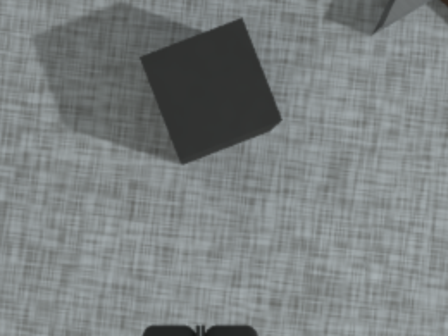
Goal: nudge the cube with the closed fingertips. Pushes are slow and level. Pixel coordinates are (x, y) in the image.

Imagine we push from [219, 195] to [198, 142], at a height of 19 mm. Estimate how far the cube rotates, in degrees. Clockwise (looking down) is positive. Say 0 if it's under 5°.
22

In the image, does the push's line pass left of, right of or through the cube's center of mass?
Left of it
